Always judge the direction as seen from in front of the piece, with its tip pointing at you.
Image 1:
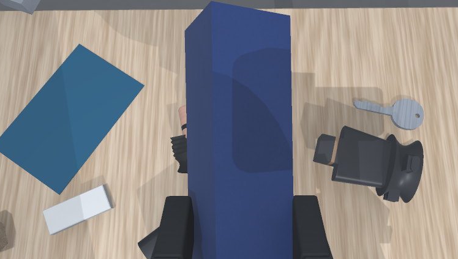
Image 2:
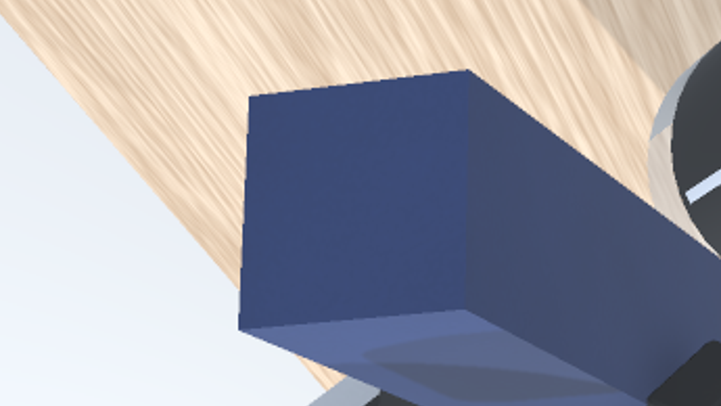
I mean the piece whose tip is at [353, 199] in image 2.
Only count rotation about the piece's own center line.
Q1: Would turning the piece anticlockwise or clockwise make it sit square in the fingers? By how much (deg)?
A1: 25.7 degrees clockwise
